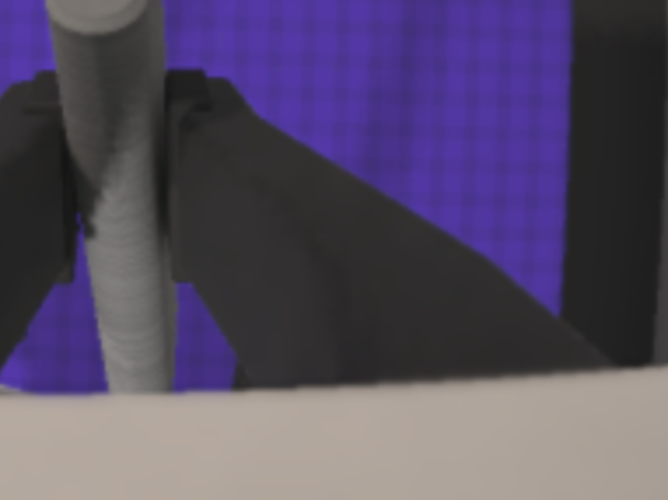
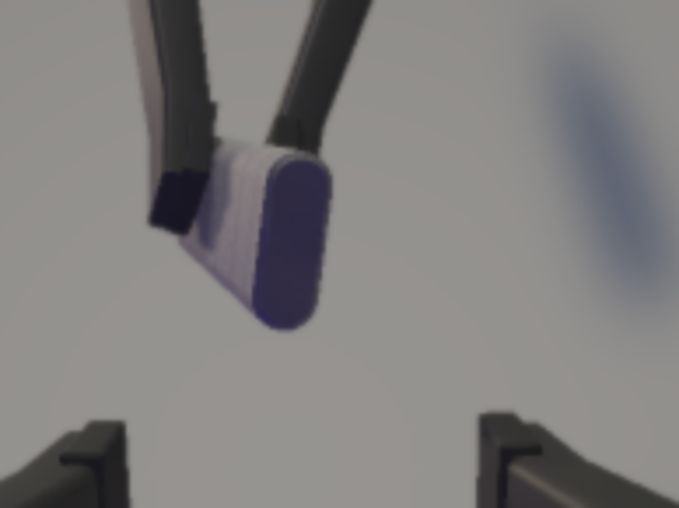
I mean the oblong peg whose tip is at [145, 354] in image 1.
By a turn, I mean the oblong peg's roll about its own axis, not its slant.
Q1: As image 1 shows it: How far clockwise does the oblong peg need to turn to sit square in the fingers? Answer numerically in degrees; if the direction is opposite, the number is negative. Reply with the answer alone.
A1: -5

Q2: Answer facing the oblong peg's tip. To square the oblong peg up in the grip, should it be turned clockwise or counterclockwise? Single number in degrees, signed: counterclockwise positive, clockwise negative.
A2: -5
